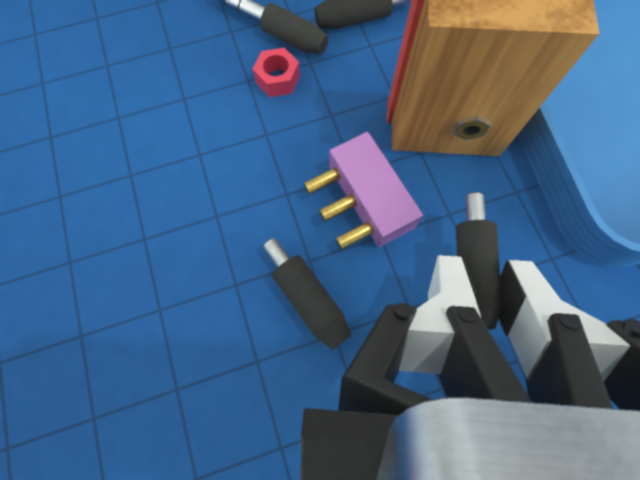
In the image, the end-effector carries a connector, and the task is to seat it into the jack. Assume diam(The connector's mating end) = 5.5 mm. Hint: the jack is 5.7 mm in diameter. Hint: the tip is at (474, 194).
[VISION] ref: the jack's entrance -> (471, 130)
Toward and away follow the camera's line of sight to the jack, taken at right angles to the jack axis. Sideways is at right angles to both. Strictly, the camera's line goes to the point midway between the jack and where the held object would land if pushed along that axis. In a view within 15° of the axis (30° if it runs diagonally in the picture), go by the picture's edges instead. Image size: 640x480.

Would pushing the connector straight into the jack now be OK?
Yes. It's lined up and straight, so push it straight in.
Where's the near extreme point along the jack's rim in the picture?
(471, 125)
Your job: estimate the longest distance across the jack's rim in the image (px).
18
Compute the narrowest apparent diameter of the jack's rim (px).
9
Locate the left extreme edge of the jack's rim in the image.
(462, 131)
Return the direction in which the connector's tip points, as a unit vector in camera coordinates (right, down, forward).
[0.07, -0.95, 0.30]
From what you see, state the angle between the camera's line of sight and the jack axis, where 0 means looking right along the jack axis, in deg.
58
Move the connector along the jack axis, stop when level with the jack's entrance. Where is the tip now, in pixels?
(471, 130)
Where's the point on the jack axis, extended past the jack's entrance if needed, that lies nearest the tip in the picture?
(474, 194)
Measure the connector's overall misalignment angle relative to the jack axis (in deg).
0
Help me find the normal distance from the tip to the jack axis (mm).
0.1
